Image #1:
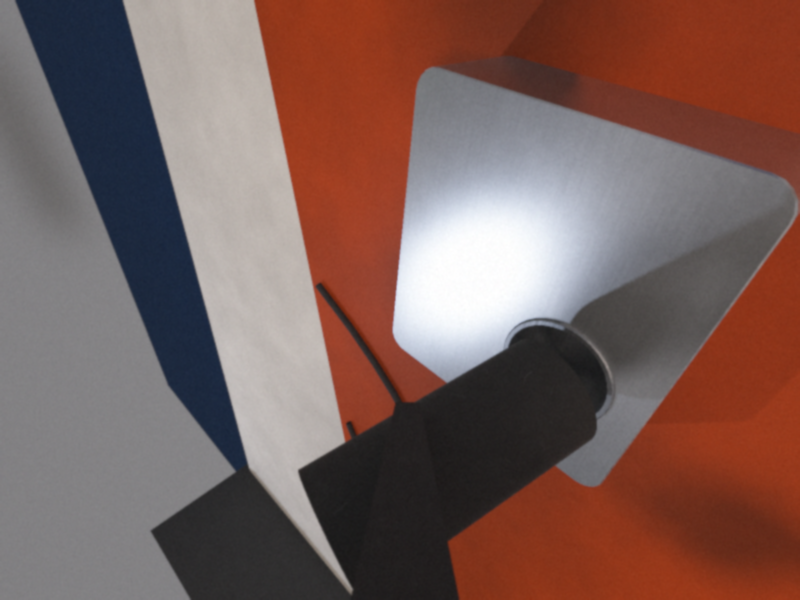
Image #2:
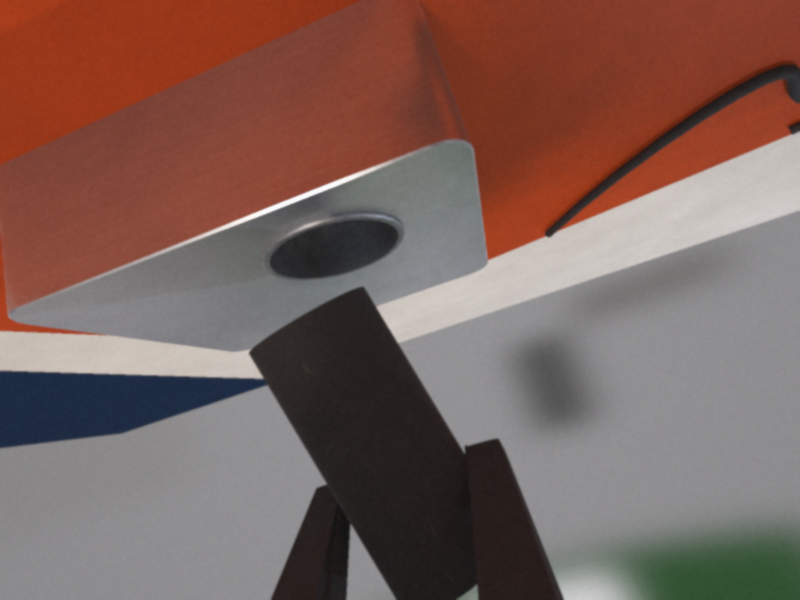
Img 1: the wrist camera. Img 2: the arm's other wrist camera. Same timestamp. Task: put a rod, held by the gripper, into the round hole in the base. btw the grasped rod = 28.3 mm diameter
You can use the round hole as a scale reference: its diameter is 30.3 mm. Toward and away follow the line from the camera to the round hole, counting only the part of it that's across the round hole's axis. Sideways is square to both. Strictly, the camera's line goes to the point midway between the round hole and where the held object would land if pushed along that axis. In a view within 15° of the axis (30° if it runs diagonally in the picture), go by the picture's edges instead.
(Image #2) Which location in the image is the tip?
(308, 320)

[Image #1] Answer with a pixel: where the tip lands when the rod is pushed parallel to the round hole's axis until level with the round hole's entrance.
(578, 361)

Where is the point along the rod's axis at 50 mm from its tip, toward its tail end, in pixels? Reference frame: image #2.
(427, 517)

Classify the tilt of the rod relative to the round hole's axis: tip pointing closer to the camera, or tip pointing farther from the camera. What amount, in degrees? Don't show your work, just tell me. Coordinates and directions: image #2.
closer, 10°

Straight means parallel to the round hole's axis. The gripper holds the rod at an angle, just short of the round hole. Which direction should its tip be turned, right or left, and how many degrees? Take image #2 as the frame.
Right, 16 degrees

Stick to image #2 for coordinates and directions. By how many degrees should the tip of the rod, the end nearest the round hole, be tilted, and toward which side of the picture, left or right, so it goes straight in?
16° to the right

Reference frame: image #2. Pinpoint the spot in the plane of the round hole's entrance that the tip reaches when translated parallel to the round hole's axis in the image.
(293, 259)

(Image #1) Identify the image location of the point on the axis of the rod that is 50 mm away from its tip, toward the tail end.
(371, 505)

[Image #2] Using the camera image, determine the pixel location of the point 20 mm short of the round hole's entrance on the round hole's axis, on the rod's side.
(358, 333)

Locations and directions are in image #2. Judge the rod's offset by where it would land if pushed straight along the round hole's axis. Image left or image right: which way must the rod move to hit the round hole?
Image right

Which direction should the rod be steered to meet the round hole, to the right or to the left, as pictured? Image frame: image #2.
It should be steered to the right.

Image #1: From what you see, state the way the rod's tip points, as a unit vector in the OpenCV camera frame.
[0.85, -0.43, 0.30]

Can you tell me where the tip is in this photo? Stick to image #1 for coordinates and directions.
(550, 390)

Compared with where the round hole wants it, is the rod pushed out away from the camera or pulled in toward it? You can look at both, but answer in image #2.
Pulled in

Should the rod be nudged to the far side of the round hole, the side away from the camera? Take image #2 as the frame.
Yes

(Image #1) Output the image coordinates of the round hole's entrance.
(553, 373)

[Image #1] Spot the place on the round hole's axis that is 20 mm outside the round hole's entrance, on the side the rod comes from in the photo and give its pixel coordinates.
(513, 412)

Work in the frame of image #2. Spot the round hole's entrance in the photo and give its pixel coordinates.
(336, 252)
